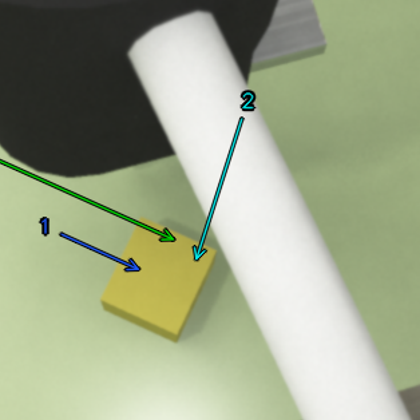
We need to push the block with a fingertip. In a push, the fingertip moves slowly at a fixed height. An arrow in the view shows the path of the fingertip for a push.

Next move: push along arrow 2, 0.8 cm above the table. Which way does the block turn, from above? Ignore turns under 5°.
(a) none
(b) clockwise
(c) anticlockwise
b
